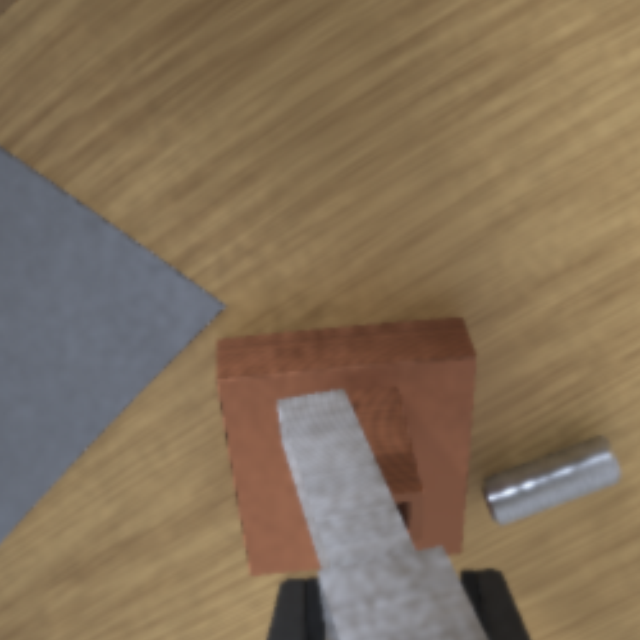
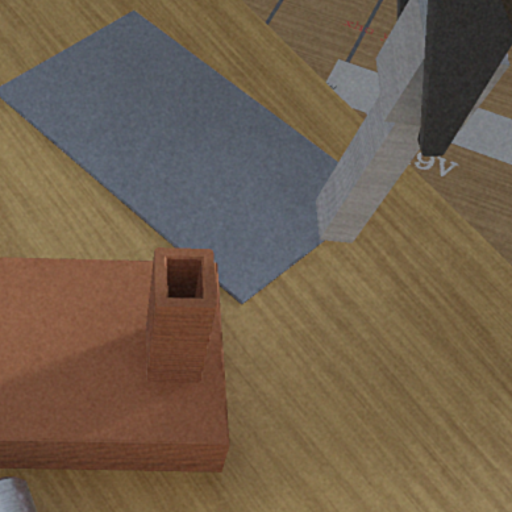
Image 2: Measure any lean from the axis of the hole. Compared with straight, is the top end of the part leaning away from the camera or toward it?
Toward
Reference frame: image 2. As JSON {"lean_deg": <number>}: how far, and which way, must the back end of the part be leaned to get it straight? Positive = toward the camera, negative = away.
{"lean_deg": -5}
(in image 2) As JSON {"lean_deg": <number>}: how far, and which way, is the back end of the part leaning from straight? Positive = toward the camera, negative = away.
{"lean_deg": 5}
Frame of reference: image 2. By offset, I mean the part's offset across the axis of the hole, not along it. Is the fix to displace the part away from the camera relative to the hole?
No
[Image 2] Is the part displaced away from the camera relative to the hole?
Yes
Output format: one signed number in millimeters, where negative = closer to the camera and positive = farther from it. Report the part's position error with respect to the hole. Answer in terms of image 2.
23
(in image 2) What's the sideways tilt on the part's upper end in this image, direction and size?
Right, 9°
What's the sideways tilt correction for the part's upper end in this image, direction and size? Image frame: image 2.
Left, 9°
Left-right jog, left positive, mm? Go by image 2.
34 mm
